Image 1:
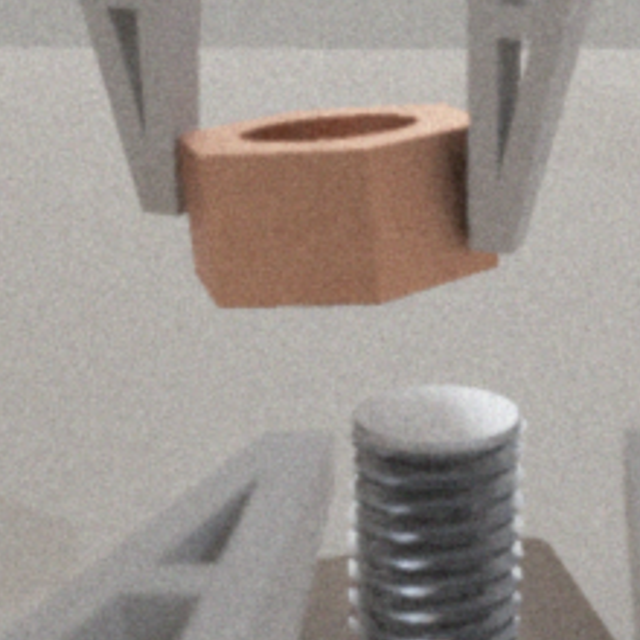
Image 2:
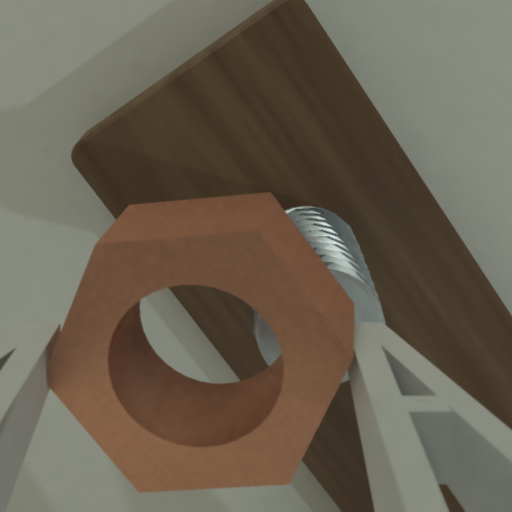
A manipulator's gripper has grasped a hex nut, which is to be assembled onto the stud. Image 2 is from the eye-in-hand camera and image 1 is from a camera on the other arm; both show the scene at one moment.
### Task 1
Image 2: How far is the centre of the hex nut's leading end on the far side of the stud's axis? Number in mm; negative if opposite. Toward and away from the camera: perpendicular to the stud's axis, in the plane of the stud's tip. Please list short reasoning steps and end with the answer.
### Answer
Image 2: leading end at (216, 313), stud at (319, 331)
Image 1: leading end at (344, 271), stud at (437, 412)
Let g be the gap along the axis, d the offset away from image 2's camera, and s the offset to the right in image 2
s ≈ -14.4 mm
In image 2 it looks -4.8 mm out along the axis: 0.4 g + 0.91 d + 0.11 s = -4.8
In image 1 it looks 16.3 mm out along the axis: 0.94 g - 0.33 d - 0.11 s = 16.3
Solving: g = 12.5 mm, d = -9.0 mm
Answer: -9.0

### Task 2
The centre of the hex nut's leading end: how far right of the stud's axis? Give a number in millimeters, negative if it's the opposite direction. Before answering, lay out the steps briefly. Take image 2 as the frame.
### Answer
Leading end at (216, 313), stud at (319, 331)
Gap along the axis ≈ 12.5 mm
Pushed straight on, it lands at (218, 280)
Its miss has a component of 97.8 px left
Scale that way ≈ 6.77 px/mm
Offset = 97.8 / 6.77 = 14.4 mm
Answer: -14.4

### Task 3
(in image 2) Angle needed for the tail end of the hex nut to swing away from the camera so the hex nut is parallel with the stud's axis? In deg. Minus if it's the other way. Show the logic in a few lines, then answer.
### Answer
Leading end at (216, 313)
10 mm back along its center line: (204, 343)
If it were straight, that would be at (213, 344)
The difference has a component of 0.9 px towards the camera
At about 7.45 px/mm, that's 0.9 / 7.45 = 0.1 mm
Its tail end leans asin(0.1 / 10) = 1° that way, so its leading end points away from the camera
Answer: 1

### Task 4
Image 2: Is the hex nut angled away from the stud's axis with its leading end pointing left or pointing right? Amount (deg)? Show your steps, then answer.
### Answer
Leading end at (216, 313)
10 mm back along its center line: (204, 343)
If it were straight, that would be at (213, 344)
The difference has a component of 9.1 px left
At about 8.11 px/mm, that's 9.1 / 8.11 = 1.1 mm
Its tail end leans asin(1.1 / 10) = 6° that way, so its leading end points right
Answer: right, 6°
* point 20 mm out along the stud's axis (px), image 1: (439, 239)
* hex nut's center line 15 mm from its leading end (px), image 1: (331, 144)
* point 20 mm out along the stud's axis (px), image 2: (331, 393)
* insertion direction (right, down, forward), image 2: [-0.03, -0.30, 0.95]
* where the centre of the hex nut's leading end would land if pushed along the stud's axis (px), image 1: (345, 373)

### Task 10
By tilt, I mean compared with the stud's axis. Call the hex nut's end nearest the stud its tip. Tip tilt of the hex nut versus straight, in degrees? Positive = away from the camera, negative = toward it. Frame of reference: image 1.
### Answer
-3°

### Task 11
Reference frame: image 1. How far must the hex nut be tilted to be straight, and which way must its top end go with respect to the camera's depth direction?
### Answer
3 degrees, top end toward the camera
